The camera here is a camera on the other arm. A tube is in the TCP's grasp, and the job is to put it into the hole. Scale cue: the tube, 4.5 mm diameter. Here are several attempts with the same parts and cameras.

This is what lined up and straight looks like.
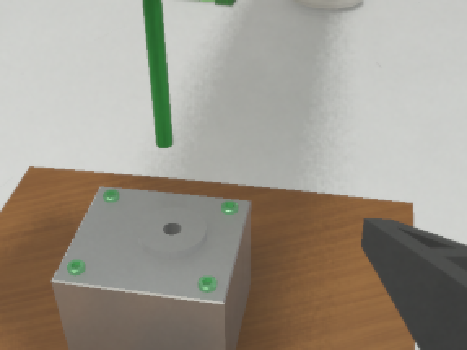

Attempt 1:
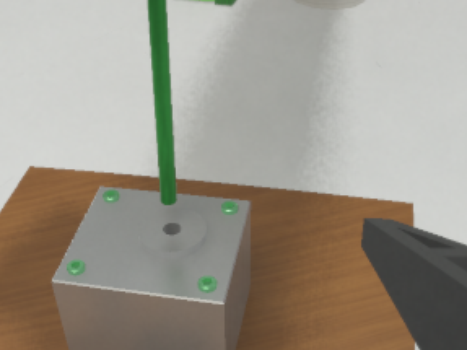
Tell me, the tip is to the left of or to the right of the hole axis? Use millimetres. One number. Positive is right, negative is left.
-0.2
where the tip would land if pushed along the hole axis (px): (170, 225)
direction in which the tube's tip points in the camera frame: [0.05, 0.77, 0.64]

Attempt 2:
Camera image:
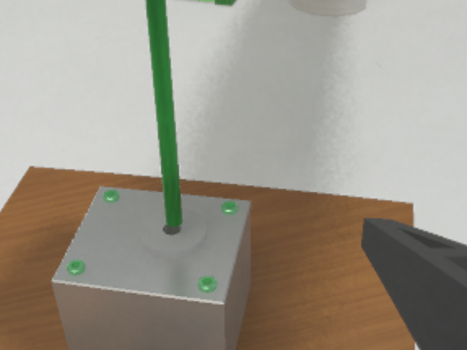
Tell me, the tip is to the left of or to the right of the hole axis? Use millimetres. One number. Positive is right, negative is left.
0.8
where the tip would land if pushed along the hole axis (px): (175, 240)
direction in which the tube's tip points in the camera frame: [0.07, 0.74, 0.67]
